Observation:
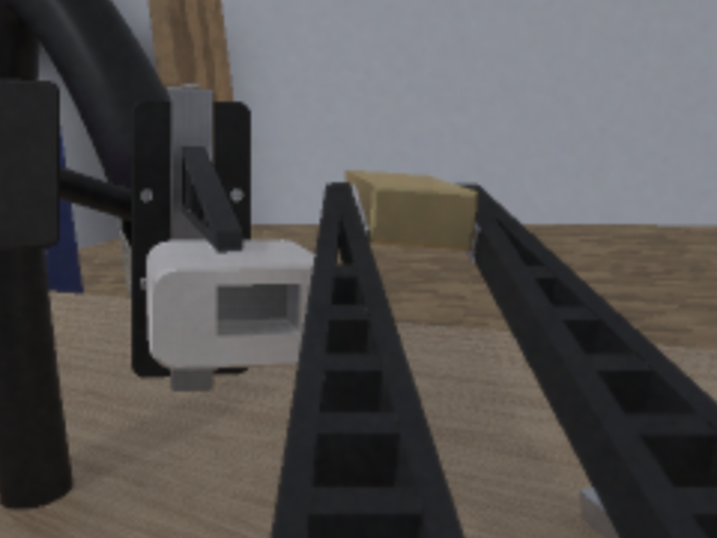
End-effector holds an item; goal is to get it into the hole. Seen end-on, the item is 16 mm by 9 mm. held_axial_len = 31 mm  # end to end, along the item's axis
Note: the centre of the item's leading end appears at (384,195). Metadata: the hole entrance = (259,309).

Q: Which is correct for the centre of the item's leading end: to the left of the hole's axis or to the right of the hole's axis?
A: right
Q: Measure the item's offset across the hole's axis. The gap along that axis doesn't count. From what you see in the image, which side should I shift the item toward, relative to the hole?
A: The left
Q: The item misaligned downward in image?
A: No
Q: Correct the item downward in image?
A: Yes
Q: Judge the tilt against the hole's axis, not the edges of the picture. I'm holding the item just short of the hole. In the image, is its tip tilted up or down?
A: Up
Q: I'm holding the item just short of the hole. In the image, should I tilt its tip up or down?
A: Down
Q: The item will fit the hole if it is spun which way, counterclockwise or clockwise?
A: counterclockwise
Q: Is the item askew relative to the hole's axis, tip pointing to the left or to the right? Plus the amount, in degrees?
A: right, 7 deg
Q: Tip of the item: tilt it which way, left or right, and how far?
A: 7° to the left
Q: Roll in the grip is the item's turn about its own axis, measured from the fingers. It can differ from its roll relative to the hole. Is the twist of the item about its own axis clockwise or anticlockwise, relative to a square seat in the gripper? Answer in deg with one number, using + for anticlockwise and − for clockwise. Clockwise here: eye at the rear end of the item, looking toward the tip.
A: -4
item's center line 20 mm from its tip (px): (407,209)
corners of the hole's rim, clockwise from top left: (216,285), (300,283), (300,334), (216,336)
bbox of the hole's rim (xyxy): [216, 283, 300, 336]
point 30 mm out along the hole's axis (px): (286,345)
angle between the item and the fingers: 20 deg
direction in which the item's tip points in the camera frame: [-0.01, -0.06, 1.00]
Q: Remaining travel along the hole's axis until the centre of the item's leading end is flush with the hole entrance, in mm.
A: Unclear when looking along the axis: probably 10 to 28 mm. A look from the side would help.
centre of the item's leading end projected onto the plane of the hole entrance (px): (365,192)
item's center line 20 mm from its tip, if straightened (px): (422,202)
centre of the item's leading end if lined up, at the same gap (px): (269,323)
